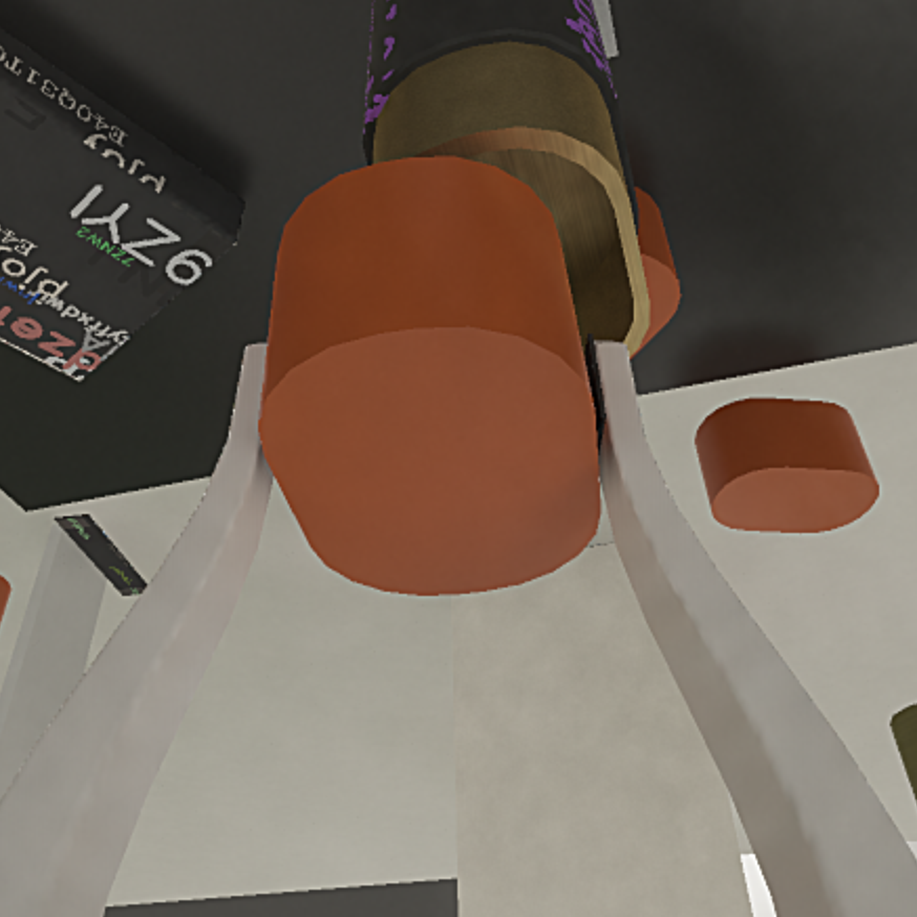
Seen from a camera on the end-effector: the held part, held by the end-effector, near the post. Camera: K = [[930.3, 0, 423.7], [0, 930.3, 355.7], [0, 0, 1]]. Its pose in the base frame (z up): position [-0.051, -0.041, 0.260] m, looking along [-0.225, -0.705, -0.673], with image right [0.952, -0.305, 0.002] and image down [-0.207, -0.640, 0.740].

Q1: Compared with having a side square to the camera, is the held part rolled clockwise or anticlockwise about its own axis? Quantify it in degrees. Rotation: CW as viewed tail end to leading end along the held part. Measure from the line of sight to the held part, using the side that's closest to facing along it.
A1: 7 degrees anticlockwise
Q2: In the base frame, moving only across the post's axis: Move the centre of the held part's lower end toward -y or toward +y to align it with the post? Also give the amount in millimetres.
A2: 0 mm
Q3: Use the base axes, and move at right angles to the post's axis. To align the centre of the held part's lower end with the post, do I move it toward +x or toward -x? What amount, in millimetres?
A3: 13 mm +x
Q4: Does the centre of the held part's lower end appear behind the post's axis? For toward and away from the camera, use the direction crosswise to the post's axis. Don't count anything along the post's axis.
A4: Yes
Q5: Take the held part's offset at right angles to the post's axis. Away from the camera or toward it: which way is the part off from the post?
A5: away
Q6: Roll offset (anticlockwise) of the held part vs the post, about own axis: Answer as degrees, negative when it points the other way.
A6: -8
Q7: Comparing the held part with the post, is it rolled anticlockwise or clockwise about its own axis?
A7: Clockwise
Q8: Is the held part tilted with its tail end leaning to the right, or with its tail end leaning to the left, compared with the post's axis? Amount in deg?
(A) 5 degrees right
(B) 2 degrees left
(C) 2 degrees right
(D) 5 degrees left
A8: C
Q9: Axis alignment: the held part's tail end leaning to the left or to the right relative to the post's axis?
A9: Right
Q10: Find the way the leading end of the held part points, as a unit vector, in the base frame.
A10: [-0.03, 0.00, -1.00]
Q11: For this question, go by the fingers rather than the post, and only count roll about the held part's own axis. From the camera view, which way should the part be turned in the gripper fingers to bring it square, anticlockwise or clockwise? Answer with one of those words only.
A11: clockwise
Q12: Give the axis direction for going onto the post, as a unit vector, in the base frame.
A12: [0.00, 0.00, -1.00]
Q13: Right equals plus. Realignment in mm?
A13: 13 mm
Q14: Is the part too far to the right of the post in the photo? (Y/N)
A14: N
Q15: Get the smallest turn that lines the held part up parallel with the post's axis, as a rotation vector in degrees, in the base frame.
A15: [0, -2, 0]
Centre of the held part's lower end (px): [431, 315]
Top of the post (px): [515, 282]
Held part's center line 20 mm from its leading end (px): [437, 420]
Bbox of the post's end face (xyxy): [370, 127, 649, 398]
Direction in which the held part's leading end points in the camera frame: [-0.03, -0.73, 0.68]
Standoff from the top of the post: 3 mm
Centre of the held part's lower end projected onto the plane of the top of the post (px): [431, 300]
